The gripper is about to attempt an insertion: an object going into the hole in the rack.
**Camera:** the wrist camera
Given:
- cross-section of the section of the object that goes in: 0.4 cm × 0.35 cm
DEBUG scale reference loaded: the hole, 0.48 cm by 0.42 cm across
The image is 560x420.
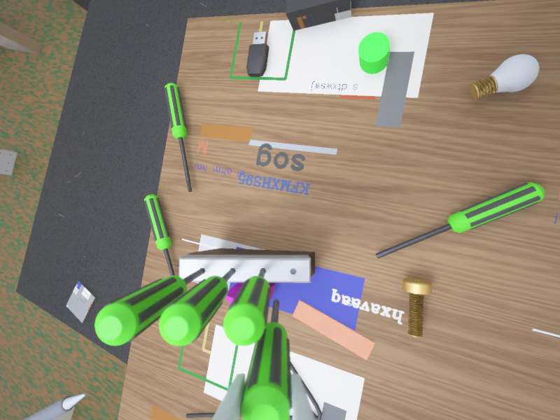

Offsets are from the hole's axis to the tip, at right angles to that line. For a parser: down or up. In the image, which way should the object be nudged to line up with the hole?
up

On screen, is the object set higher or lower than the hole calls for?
lower

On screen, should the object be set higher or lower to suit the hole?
higher

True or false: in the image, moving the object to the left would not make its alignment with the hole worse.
False
